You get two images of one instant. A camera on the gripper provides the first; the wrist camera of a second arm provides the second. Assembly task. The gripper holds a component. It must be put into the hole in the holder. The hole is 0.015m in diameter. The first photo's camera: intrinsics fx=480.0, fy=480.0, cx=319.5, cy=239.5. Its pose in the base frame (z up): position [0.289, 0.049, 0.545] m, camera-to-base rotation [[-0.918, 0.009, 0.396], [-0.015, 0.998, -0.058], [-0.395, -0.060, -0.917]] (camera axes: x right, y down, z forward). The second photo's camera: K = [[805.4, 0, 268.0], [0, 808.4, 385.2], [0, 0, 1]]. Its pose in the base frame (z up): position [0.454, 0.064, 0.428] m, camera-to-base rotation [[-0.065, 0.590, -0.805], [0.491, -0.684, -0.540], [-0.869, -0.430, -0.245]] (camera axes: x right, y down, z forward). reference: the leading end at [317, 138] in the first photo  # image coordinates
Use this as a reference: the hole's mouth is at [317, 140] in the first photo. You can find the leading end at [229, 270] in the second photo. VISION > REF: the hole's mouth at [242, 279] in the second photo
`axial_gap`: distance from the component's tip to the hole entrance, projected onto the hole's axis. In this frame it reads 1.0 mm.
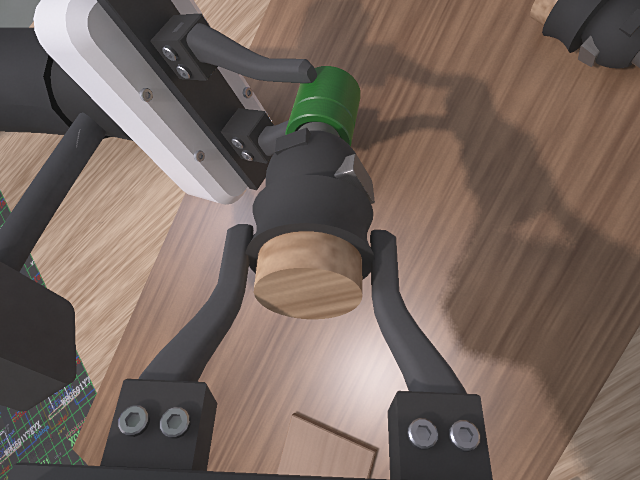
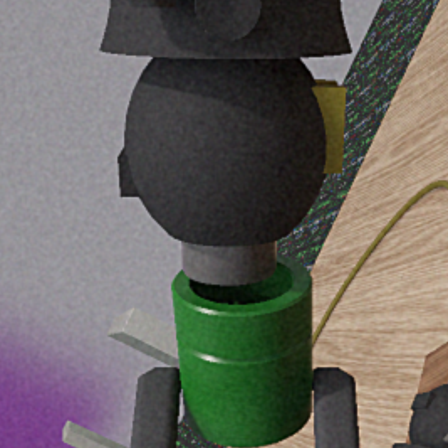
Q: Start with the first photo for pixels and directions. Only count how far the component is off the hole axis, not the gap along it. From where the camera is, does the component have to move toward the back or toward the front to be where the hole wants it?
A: back
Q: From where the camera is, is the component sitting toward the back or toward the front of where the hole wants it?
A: front
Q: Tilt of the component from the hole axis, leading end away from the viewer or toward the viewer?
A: Away
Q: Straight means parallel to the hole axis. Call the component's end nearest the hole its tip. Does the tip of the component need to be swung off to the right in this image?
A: Yes.
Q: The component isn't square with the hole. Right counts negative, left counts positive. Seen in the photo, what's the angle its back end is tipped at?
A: -8°
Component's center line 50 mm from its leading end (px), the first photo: [309, 278]
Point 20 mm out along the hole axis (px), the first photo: [305, 189]
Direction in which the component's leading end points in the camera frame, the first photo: [0.04, -0.82, 0.57]
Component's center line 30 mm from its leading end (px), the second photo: [226, 50]
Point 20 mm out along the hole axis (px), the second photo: [235, 143]
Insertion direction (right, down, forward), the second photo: [0.03, 0.83, 0.55]
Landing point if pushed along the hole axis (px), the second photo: [229, 277]
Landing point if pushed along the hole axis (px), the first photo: [318, 135]
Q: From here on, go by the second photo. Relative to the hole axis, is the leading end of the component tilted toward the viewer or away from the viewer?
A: Toward
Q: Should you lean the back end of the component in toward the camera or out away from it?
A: toward
